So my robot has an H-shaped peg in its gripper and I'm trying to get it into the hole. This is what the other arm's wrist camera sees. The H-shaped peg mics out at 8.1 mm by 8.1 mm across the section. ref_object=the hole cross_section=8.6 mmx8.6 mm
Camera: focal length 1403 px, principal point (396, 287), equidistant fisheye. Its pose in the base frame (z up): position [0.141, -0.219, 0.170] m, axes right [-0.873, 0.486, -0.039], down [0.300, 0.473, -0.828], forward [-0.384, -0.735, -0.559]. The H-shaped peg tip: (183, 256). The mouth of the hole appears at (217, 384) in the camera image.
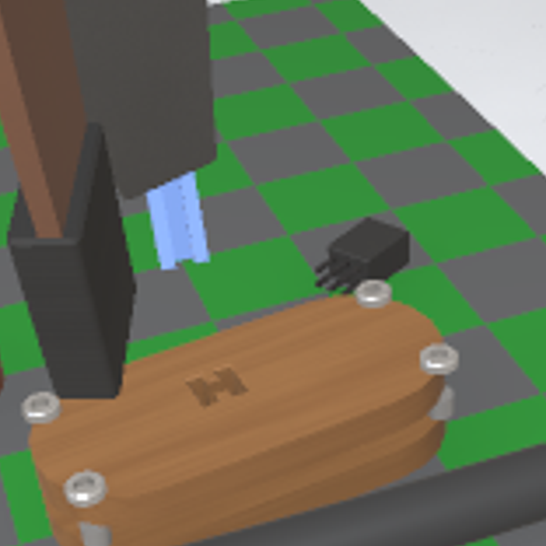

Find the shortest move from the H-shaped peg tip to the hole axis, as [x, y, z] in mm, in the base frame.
[-2.1, 2.5, 0.0]

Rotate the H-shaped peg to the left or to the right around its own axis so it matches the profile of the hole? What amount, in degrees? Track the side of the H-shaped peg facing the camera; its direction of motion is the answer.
Unclear from this view: somewhere between 4° right and 35° right. A closer look or another angle would help.

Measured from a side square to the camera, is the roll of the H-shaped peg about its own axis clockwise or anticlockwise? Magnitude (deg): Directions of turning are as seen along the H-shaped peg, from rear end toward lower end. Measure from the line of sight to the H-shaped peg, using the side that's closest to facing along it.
Unclear from this view: somewhere between 11° clockwise and 20° anticlockwise. A closer look or another angle would help.

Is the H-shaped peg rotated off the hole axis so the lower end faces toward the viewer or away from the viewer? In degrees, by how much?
toward, 7°

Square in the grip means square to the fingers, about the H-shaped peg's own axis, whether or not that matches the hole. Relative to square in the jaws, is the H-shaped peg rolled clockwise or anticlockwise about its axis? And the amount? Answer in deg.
Unclear from this view: probably between 37° clockwise and 7° clockwise. I'd look again from closer, or from another side.

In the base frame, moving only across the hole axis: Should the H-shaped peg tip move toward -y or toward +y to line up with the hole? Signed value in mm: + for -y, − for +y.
-3

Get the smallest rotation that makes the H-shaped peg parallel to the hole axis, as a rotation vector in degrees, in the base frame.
[-7, 0, 0]

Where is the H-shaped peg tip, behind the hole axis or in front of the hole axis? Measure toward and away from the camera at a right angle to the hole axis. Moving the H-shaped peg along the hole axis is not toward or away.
behind

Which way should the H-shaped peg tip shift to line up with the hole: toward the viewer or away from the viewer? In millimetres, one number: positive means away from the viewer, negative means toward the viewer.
-2
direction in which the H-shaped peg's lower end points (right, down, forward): [0.10, 0.88, 0.47]
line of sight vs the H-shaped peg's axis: 65°
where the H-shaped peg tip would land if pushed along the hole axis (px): (201, 381)
